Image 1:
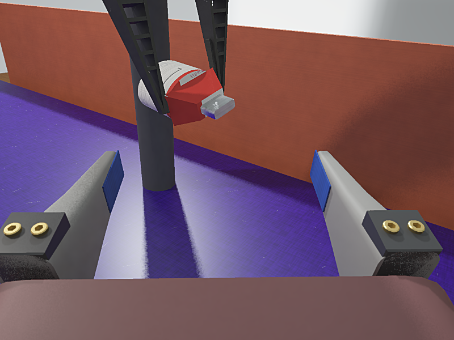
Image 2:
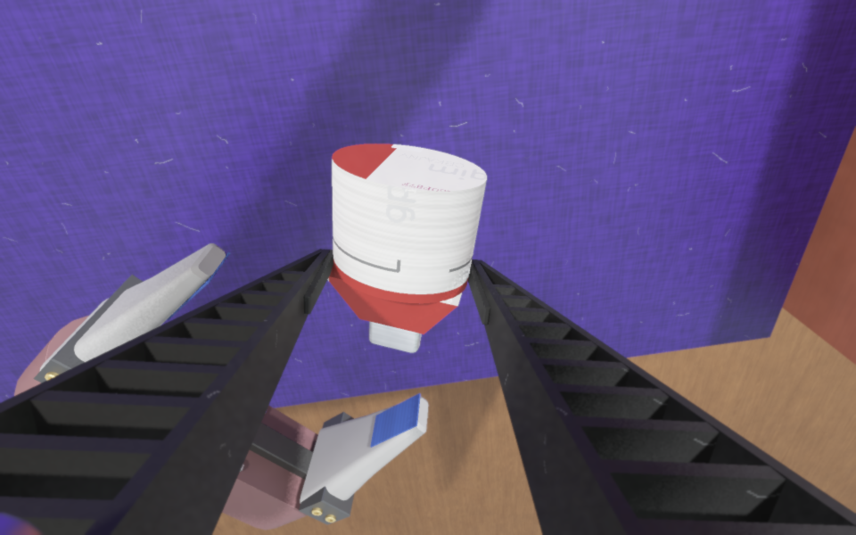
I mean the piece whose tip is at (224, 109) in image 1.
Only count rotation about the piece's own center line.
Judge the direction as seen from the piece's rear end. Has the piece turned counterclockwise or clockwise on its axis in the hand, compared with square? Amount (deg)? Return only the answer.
clockwise, 14°

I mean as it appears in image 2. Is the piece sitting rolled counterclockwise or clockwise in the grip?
clockwise

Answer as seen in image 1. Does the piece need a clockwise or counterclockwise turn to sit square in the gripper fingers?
clockwise

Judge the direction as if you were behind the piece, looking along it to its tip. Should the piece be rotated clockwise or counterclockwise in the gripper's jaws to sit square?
counterclockwise

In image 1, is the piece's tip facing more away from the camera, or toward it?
toward
